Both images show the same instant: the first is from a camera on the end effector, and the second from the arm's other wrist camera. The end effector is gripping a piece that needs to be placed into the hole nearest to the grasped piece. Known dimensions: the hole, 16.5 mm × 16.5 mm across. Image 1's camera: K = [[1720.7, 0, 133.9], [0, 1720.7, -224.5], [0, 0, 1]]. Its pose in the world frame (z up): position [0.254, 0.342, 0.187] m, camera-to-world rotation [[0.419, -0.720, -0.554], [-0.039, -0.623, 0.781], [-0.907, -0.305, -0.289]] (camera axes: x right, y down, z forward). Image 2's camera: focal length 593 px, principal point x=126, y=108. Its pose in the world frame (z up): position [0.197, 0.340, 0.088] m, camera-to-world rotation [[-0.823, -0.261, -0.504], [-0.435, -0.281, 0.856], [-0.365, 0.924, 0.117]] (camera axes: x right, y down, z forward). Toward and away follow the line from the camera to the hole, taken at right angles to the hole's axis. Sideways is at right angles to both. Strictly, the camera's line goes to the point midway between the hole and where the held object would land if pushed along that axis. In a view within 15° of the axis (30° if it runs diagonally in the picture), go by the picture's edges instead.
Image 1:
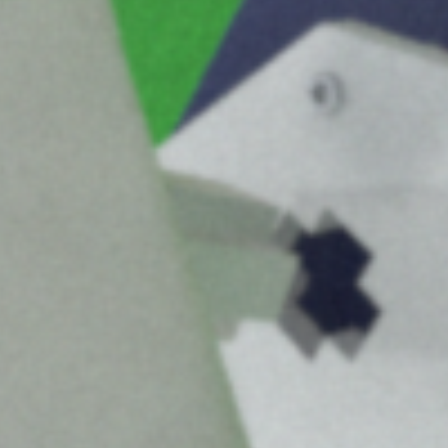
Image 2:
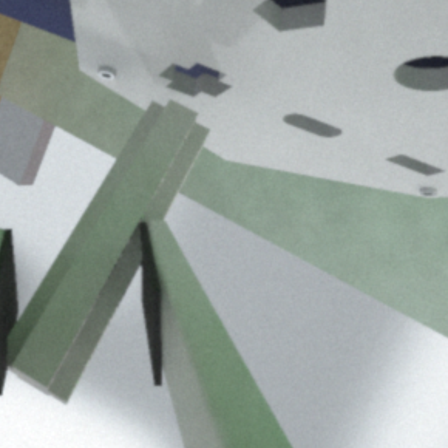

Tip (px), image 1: x=230, y=262
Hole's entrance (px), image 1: x=318, y=285
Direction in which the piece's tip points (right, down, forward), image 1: [0.51, 0.29, 0.81]
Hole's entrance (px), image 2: x=195, y=80
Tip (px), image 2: x=178, y=122
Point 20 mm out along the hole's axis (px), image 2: x=182, y=156
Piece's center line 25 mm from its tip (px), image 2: x=132, y=204
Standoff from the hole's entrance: 9.1 mm
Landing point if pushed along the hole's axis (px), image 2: x=184, y=90
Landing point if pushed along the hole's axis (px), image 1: x=281, y=248
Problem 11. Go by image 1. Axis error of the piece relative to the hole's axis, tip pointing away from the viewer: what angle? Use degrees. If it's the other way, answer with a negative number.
17
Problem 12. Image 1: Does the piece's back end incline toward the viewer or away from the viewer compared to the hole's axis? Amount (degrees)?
17 degrees toward
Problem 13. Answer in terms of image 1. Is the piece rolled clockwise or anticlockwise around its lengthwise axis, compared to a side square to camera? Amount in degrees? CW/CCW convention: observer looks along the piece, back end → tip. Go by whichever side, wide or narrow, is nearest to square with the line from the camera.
15 degrees clockwise
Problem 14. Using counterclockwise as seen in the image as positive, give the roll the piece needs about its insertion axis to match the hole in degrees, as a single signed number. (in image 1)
-20
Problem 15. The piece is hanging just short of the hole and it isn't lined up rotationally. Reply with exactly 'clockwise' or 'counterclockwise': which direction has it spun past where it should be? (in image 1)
counterclockwise
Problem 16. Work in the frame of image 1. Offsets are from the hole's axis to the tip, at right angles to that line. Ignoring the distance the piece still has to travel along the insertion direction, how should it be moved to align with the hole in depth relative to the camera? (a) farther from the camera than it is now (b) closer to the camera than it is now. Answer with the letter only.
b
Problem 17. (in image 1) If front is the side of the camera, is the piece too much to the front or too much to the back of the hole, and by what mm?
Too much to the back, 3.9 mm.
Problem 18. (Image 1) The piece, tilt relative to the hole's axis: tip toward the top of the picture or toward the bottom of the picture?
Down
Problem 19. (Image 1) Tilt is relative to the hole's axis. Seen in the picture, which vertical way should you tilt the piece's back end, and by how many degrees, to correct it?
Down, 10°
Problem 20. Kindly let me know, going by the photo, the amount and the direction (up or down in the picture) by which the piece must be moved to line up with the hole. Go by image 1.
Down, 5.0 mm
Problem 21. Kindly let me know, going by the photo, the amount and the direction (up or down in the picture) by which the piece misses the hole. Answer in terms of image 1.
Up, 5.0 mm
